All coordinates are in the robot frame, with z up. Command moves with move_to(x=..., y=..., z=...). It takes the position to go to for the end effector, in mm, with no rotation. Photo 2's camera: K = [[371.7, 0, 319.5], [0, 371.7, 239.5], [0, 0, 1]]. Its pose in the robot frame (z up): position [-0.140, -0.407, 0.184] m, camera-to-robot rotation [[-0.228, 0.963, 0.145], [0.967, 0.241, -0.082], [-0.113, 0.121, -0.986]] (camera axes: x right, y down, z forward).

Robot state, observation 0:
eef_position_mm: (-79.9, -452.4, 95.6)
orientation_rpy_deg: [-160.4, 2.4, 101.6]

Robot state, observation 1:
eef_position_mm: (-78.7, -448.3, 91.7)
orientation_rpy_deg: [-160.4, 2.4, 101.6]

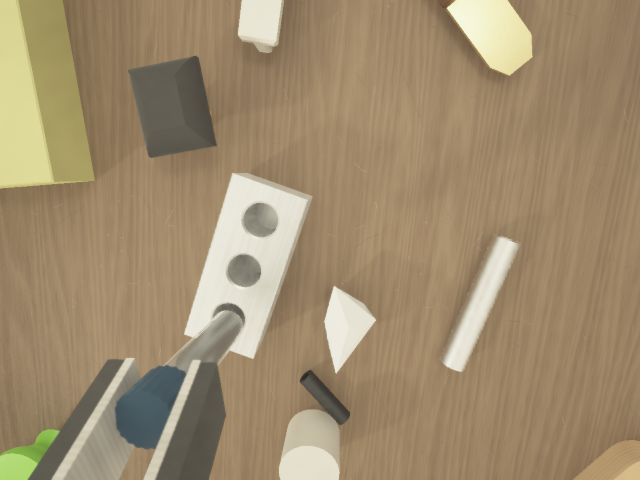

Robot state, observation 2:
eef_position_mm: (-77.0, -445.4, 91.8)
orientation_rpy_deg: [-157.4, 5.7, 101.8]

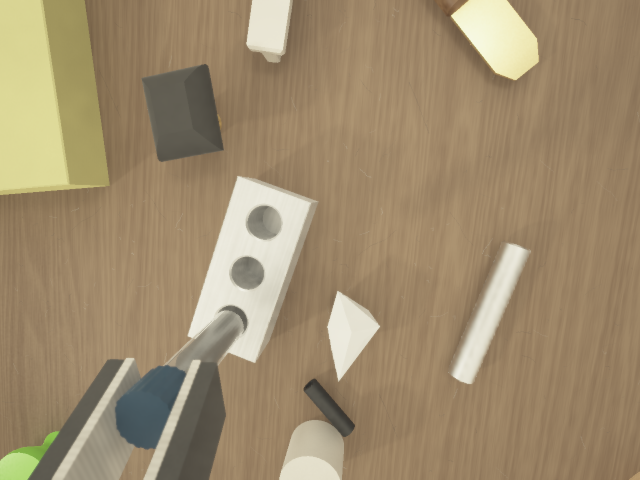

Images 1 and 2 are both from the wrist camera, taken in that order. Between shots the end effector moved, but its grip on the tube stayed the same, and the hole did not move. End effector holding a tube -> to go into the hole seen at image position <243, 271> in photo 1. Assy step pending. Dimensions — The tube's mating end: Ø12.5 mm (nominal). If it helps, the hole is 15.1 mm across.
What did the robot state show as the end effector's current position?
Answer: (-77.0, -445.4, 91.8)
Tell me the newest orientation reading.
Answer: [-157.4, 5.7, 101.8]
